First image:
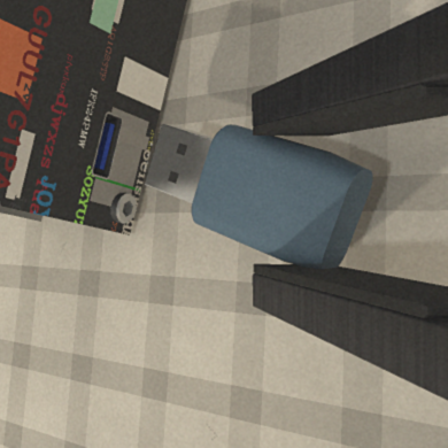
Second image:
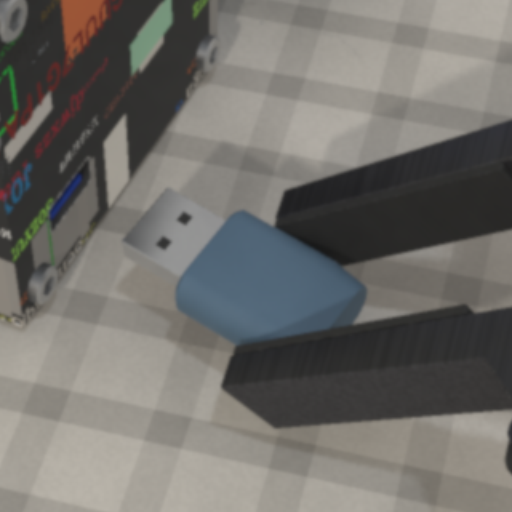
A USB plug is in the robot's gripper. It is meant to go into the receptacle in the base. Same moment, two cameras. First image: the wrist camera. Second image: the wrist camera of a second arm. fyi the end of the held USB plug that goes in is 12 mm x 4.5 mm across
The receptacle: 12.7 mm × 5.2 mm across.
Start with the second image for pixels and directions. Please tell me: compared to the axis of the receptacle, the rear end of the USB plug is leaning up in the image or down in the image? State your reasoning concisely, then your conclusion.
Leading end at [145, 221]
30 mm back along its center line: [307, 316]
If it were straight, that would be at [325, 287]
The difference has a component of 32.9 px down in the image
At about 6.76 px/mm, that's 32.9 / 6.76 = 4.9 mm
Its rear end leans asin(4.9 / 30) = 9° that way, so its leading end points up in the image
=> Down
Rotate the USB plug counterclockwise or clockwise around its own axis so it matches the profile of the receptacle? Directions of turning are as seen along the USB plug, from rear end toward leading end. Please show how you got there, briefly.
Across its leading end, its midline runs from [122, 248] to [168, 193]
Matched to the receptacle, that would run from [121, 245] to [169, 197]
So it's rolled about 10° counterclockwise
=> Clockwise
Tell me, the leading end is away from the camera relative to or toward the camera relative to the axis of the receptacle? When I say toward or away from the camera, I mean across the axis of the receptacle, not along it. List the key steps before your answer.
The second image: leading end at [145, 221], receptacle at [69, 194]
The first image: leading end at [159, 154], receptacle at [107, 146]
Let g be the gap along the axis, d the offset away from the second image's camera, and s the offset downward in the second image
s ≈ -0.2 mm
In the second image it looks 12.2 mm out along the axis: 0.93 g + 0.37 d = 12.2
In the first image it looks 0.3 mm across the axis (down is positive): -0.5 d + 0.87 s = 0.3
Solving: g = 13.5 mm, d = -0.9 mm
=> Toward
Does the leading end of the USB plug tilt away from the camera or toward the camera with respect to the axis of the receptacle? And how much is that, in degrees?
Away, 4°
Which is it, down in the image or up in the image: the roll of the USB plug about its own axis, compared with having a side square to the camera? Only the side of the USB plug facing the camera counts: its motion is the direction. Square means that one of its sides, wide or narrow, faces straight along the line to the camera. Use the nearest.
Up
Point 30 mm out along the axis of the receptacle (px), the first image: [243, 164]
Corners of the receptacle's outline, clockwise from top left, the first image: [106, 112], [122, 119], [108, 178], [92, 173]
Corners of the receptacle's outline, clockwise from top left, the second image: [88, 156], [90, 179], [51, 233], [48, 210]
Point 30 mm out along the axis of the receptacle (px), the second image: [243, 259]
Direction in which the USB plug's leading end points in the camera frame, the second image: [-0.81, -0.49, 0.32]
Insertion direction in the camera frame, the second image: [-0.90, -0.35, 0.26]
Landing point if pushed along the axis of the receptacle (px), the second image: [68, 192]
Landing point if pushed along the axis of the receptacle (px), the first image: [103, 147]
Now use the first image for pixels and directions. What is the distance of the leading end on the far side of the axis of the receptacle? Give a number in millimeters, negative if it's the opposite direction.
-1.0
